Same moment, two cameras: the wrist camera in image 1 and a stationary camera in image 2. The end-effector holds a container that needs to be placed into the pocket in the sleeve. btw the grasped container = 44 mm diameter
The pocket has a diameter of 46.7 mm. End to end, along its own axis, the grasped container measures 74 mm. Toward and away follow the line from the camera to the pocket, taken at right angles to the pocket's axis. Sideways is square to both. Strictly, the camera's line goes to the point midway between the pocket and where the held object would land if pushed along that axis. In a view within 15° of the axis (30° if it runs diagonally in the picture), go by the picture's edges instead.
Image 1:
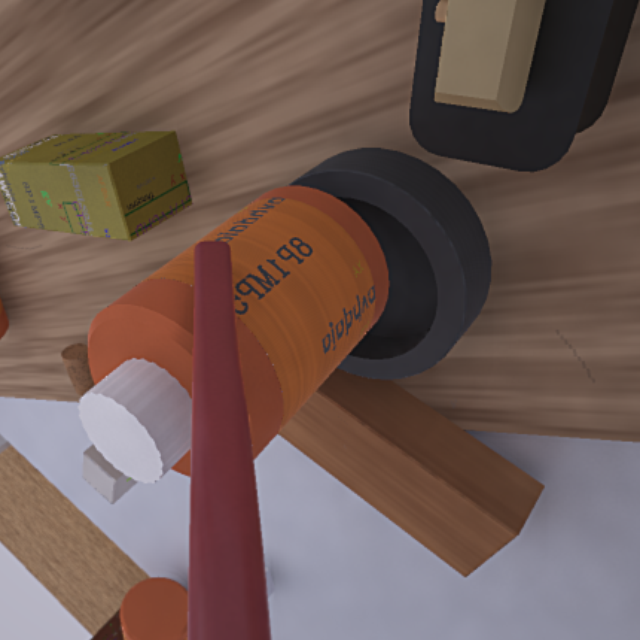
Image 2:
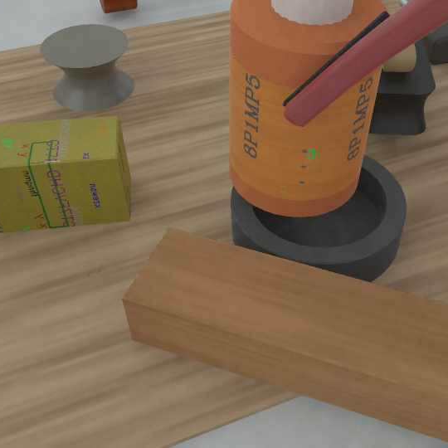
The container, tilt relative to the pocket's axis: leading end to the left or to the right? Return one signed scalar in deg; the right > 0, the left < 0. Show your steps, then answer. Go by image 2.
Leading end at (293, 175)
50 mm back along its center line: (307, 44)
If it were straight, that would be at (300, 42)
The difference has a component of 6.9 px to the right
At about 3.51 px/mm, that's 6.9 / 3.51 = 2.0 mm
Its back end leans asin(2.0 / 50) = 2° that way, so its leading end points to the left
Final answer: -2
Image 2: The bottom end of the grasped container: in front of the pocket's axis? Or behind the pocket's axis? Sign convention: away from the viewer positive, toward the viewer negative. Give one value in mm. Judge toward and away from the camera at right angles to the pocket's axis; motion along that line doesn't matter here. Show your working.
Image 2: leading end at (293, 175), pocket at (318, 197)
Image 1: leading end at (312, 264), pocket at (350, 283)
Let g be the gap along the axis, d the offset away from image 2's camera, and s the offset to the right in image 2
s ≈ -9.1 mm
In image 2 it looks 6.6 mm out along the axis: 0.73 g + 0.68 d + 0.02 s = 6.6
In image 1 it looks 4.0 mm out along the axis: 0.66 g - 0.63 d - 0.41 s = 4.0
Solving: g = 4.9 mm, d = 4.7 mm
Final answer: 4.7
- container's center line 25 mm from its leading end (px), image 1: (258, 313)
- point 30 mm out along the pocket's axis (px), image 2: (325, 125)
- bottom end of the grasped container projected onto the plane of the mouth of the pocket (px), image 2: (293, 186)
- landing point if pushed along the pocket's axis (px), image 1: (322, 256)
